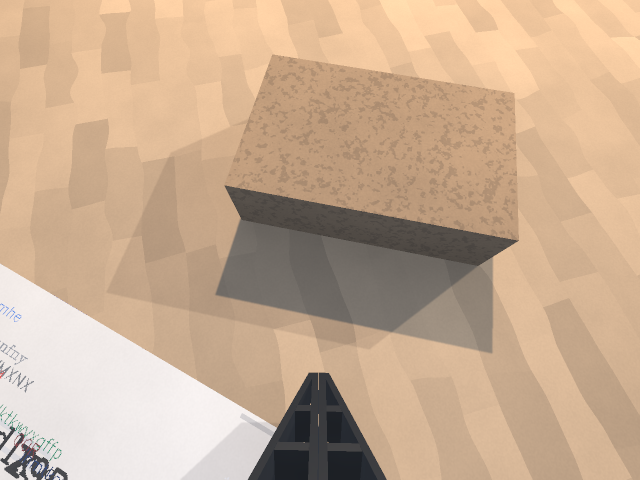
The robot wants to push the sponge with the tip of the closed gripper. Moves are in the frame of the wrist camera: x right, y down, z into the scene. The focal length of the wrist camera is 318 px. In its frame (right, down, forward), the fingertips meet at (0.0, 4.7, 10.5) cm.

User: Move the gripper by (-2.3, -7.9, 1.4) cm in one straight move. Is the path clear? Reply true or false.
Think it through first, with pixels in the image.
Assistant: Path of the gripper's tip: (318, 383) to (256, 155)
Height above the table: 1.1 cm to 2.7 cm
After 6.1 cm, a finger hits the sponge at (280, 199).
Answer: false
